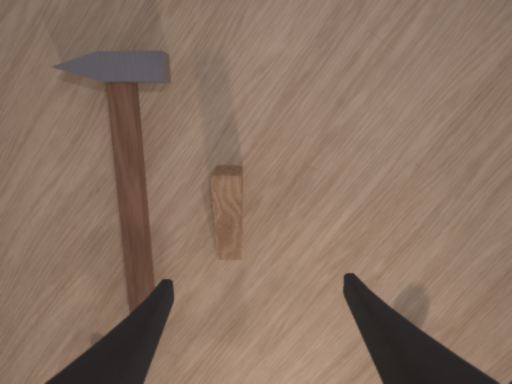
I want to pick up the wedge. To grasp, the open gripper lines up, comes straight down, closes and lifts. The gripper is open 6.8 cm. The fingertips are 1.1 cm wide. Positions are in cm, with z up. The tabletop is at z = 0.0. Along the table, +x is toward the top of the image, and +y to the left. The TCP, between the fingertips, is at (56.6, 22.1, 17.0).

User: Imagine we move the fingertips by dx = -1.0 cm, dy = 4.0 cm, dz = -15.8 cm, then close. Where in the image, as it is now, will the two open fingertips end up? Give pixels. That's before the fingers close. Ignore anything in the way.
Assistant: (168, 206) and (248, 204)

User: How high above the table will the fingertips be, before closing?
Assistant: 1.2 cm

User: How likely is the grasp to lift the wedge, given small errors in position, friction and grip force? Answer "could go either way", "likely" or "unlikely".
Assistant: likely

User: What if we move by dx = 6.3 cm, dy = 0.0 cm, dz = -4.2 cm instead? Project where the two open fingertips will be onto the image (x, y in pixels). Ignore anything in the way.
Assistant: (185, 124) and (328, 120)

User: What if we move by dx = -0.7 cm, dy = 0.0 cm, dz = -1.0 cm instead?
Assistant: (179, 292) and (336, 287)

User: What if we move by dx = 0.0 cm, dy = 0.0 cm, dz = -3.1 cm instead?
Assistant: (187, 257) and (327, 252)
